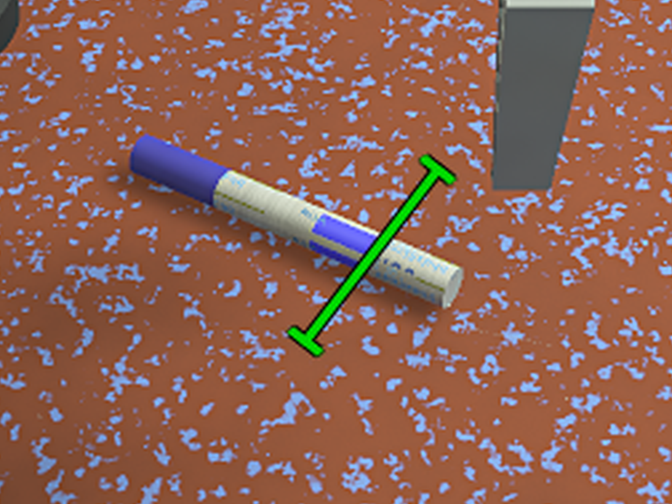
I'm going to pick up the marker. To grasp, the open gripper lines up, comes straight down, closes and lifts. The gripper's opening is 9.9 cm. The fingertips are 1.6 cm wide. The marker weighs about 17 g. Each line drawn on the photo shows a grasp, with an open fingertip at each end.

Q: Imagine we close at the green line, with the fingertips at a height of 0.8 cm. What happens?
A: It's held firmly, and lifts cleanly.
